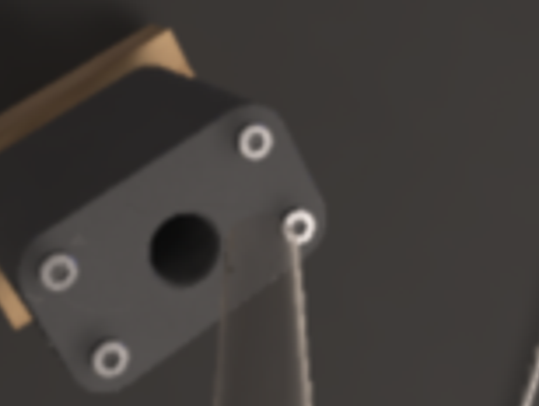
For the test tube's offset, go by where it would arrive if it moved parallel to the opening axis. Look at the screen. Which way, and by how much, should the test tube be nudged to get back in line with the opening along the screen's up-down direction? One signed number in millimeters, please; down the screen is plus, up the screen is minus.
+8.5 mm

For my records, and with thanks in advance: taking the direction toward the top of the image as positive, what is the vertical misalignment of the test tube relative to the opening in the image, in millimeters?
+8.5 mm

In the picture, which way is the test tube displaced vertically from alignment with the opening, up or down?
Up

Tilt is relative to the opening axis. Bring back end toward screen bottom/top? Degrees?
Toward screen top, 8°

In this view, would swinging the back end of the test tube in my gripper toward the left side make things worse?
Yes

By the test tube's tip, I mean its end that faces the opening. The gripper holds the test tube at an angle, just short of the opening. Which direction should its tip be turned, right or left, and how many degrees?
Left, 25 degrees

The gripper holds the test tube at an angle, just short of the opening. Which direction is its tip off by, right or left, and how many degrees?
Right, 25 degrees
